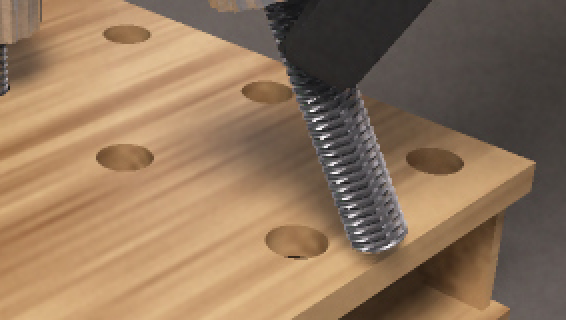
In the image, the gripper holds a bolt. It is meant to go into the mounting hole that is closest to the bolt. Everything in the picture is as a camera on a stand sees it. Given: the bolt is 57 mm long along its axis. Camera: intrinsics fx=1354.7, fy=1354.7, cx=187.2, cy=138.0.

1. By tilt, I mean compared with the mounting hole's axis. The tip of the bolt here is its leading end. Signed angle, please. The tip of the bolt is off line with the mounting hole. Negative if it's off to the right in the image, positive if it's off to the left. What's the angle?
-23°
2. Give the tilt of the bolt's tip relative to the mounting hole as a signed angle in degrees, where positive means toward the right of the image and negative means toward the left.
+23°
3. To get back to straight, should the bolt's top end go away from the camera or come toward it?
Toward
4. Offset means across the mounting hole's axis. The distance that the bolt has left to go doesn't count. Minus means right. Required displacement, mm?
13.5 mm
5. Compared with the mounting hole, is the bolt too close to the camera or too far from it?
Too close
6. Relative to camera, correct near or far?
Far
